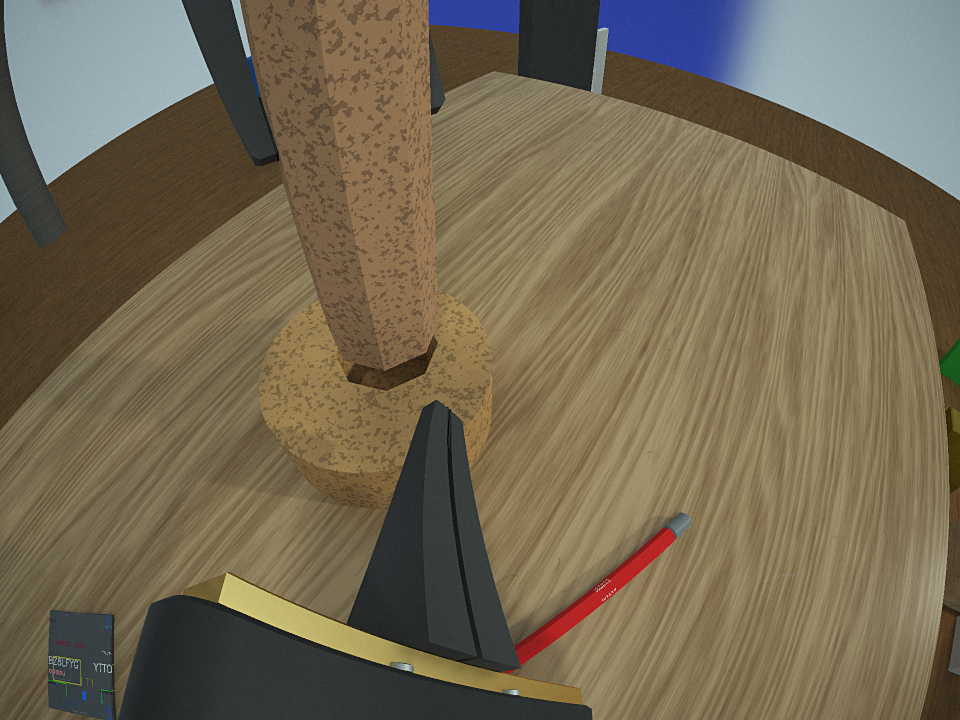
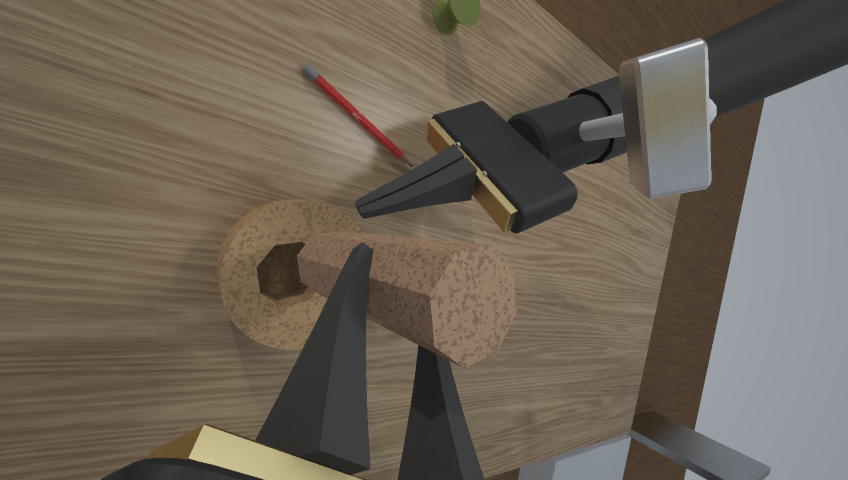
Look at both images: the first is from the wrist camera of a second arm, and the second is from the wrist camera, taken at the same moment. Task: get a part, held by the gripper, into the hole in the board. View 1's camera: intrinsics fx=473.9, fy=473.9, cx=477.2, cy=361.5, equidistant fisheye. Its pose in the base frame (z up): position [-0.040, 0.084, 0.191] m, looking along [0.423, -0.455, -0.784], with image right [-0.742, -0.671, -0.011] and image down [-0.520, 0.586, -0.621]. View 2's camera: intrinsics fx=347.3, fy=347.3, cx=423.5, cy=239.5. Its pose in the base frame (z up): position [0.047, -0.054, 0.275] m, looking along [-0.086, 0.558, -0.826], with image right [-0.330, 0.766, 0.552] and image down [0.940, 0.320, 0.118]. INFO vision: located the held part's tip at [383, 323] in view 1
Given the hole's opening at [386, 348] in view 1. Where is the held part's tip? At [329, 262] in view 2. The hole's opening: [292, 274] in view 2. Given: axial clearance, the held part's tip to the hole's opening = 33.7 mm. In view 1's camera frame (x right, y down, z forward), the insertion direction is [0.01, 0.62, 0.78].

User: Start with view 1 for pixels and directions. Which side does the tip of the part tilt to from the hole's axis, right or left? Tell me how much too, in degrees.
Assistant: 1° left
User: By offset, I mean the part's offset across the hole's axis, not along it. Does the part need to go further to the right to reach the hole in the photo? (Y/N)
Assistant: N
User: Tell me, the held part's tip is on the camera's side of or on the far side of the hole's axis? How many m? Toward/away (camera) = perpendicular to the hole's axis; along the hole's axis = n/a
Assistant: 0.0185 m to the camera's side
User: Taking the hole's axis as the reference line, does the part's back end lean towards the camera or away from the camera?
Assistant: towards
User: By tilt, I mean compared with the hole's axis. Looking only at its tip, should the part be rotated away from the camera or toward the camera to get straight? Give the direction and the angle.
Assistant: Toward the camera, 5°
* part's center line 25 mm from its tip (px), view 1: [374, 273]
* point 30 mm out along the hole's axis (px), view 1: [374, 297]
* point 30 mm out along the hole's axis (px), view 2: [304, 284]
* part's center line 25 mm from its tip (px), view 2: [346, 267]
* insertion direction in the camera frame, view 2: [-0.55, -0.12, 0.83]
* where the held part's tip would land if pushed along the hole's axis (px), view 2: [313, 254]
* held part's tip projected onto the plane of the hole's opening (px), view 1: [397, 380]
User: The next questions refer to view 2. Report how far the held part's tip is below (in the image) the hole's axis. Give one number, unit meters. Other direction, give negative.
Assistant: -0.0120
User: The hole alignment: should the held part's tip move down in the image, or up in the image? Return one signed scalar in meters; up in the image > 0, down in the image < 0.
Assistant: -0.0120
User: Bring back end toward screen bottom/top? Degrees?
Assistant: Toward screen bottom, 3°
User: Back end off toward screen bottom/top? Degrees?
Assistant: Toward screen top, 3°
